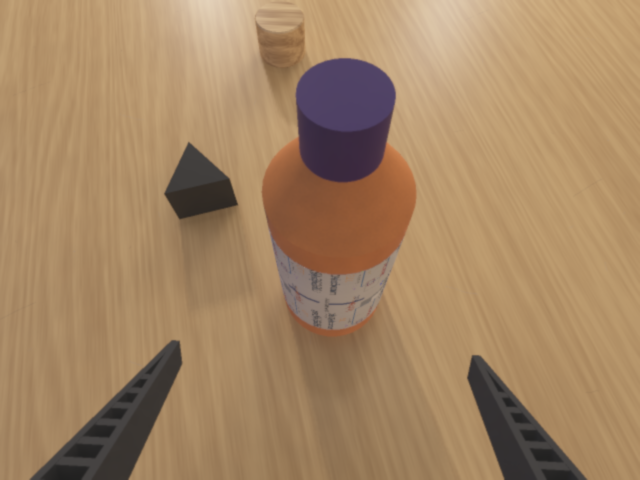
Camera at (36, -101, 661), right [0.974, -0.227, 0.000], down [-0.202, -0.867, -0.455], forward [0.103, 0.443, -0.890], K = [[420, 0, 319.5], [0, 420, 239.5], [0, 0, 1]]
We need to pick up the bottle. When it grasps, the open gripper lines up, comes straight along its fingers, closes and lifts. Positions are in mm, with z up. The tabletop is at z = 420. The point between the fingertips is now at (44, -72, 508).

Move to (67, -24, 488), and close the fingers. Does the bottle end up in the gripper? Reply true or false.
true
